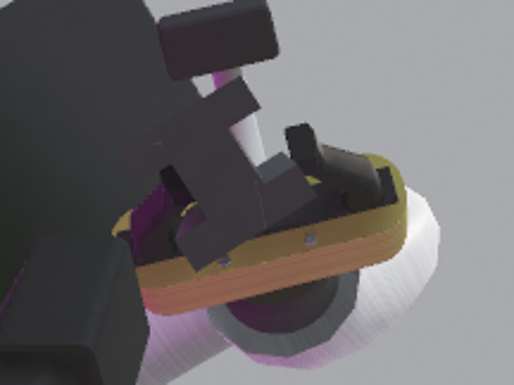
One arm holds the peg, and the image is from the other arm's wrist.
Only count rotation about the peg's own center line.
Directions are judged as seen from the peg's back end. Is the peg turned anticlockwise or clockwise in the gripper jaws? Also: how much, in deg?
clockwise, 18°
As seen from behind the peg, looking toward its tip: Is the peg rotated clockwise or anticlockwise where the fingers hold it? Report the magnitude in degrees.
clockwise, 18°
